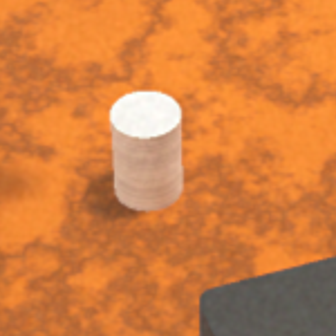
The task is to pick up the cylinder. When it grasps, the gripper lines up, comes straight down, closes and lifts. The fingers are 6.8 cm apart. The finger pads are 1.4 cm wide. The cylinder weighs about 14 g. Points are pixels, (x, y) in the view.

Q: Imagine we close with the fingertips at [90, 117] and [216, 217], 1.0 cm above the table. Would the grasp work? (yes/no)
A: yes
